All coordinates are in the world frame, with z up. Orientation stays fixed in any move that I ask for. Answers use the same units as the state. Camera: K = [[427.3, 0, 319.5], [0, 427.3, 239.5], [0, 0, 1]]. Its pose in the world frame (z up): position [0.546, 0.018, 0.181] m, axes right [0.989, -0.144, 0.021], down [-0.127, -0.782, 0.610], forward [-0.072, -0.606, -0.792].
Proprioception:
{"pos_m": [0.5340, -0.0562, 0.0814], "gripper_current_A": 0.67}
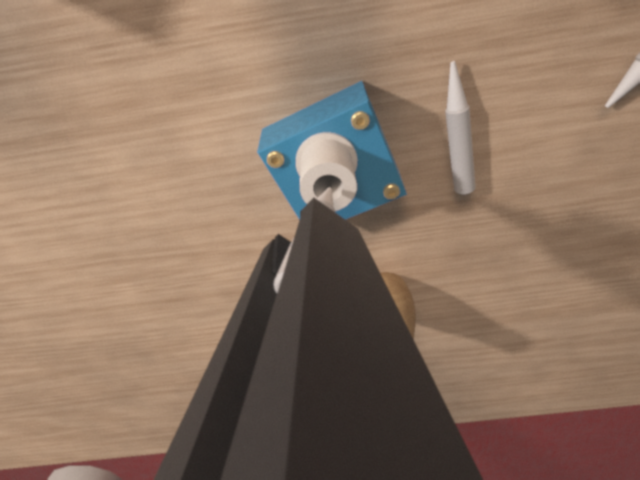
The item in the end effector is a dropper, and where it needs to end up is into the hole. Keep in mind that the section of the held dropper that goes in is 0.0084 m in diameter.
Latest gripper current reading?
0.67 A
